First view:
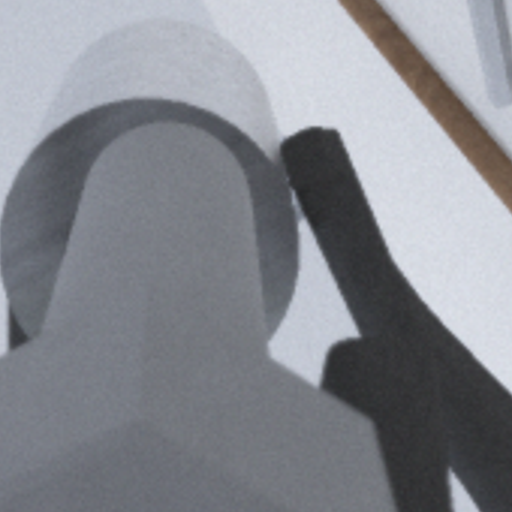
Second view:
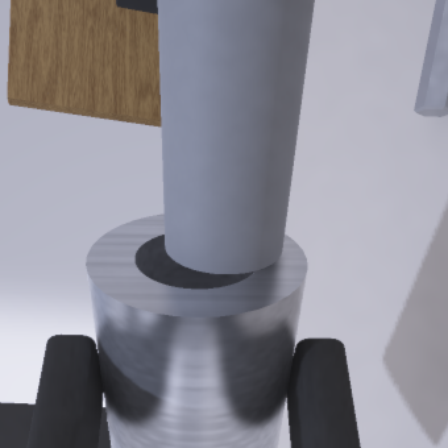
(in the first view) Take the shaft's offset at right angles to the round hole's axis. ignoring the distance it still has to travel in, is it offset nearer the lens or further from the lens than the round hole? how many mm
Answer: nearer the lens, 4.3 mm

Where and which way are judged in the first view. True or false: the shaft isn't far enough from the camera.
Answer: True

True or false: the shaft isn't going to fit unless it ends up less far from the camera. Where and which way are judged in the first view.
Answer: False

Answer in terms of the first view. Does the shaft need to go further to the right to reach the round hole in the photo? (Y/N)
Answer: N
